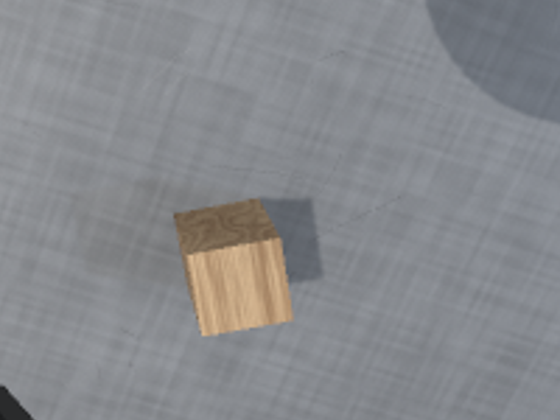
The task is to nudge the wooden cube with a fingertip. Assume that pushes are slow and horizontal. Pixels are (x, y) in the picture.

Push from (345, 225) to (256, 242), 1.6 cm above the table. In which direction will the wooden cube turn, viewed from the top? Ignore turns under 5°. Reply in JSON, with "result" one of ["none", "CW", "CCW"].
{"result": "CCW"}
